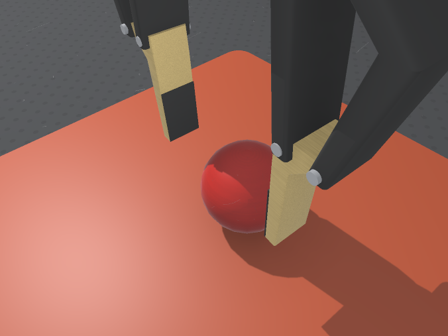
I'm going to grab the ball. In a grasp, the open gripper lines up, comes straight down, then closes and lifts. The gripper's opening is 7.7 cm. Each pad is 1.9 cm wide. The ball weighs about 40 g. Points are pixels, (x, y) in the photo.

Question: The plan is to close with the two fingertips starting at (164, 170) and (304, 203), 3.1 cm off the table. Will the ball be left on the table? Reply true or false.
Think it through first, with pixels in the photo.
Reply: Way in: clear.
The fingers overlap it by 1.9 cm from their tips.
Width at the pads: 4.8 cm
Once gripped, the pads press on it about 10° from head-on.
Weight: about 40 g
Center of mass: (247, 186), 0.8 cm horizontally from the middle of where it's gripped
The pads can hold that.
Answer: false
